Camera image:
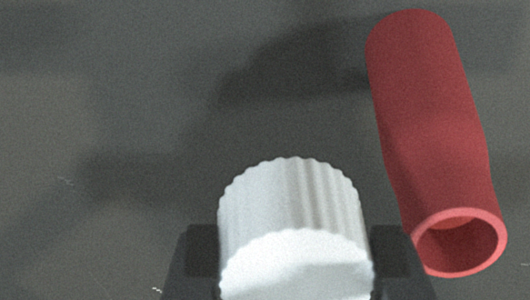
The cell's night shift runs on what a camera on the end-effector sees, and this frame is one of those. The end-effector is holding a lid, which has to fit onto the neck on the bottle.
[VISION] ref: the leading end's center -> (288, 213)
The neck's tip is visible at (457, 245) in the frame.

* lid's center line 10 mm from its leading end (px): (292, 248)
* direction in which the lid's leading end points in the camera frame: [-0.04, -0.67, 0.74]
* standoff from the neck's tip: 14.5 mm
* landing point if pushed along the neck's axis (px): (286, 164)
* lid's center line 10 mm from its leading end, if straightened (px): (290, 249)
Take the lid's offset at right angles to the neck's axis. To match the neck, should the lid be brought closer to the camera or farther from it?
Farther
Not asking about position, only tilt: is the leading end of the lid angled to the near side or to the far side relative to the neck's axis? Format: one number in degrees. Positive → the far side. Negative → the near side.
1
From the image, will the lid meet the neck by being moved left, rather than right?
No
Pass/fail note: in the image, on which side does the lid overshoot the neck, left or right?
Left
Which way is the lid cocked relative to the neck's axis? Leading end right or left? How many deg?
3 deg left
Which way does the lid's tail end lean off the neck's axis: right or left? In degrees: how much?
3 deg right
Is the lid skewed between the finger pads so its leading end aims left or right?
left
